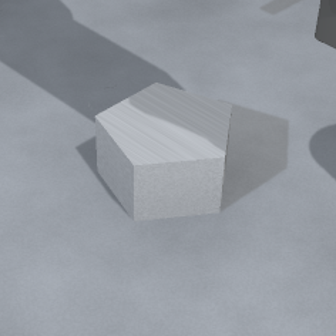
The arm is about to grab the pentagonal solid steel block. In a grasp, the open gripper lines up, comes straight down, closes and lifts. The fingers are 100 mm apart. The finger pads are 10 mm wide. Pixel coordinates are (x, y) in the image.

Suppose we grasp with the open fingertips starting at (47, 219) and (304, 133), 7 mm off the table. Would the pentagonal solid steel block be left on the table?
No
